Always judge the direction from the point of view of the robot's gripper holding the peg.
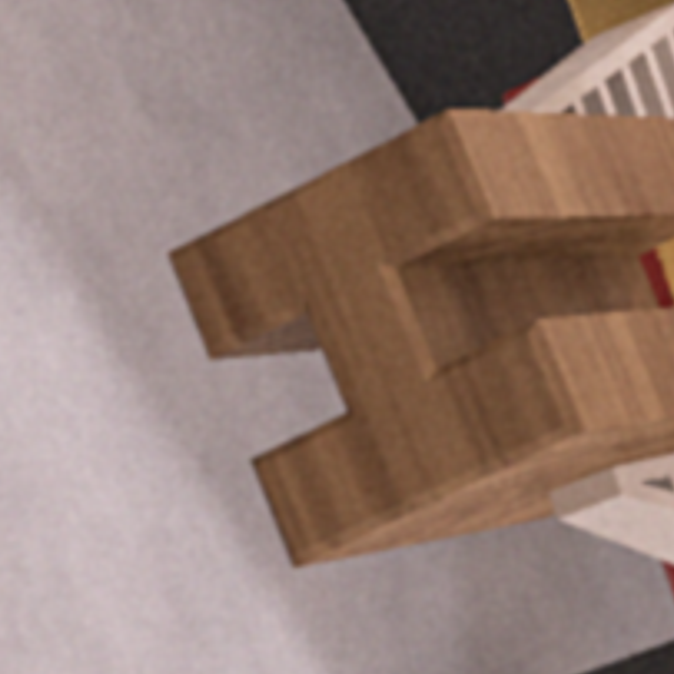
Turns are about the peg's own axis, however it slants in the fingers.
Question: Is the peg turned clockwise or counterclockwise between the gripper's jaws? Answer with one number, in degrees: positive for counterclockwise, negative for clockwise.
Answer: -4

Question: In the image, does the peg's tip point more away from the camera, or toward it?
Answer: Toward
